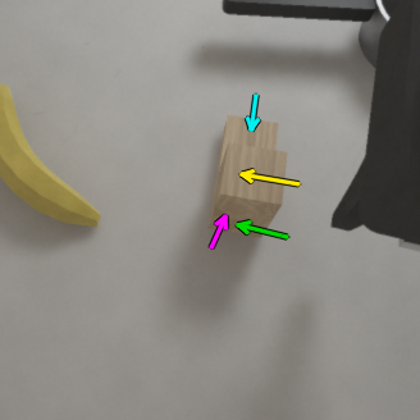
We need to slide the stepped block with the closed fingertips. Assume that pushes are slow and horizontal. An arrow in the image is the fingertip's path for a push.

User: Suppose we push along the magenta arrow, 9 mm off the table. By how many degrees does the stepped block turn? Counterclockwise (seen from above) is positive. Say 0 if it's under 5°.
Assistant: 0
